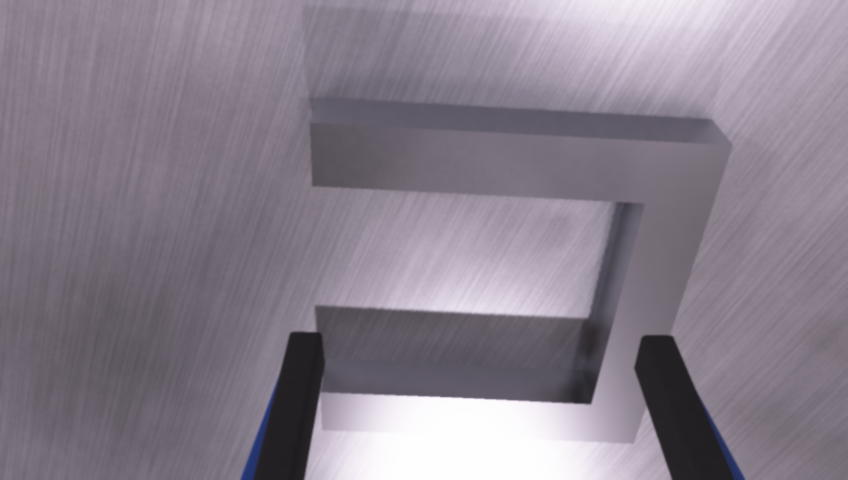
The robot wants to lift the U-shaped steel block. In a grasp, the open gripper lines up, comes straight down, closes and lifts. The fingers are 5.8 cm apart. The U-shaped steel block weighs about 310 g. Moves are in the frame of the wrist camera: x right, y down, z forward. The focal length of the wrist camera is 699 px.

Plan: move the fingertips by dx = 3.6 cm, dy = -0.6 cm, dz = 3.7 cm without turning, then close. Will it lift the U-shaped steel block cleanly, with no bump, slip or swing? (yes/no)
yes

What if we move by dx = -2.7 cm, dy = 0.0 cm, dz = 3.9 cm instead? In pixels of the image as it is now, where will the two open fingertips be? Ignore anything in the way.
(234, 323) and (475, 325)

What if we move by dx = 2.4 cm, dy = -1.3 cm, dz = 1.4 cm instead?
(452, 275) and (734, 277)
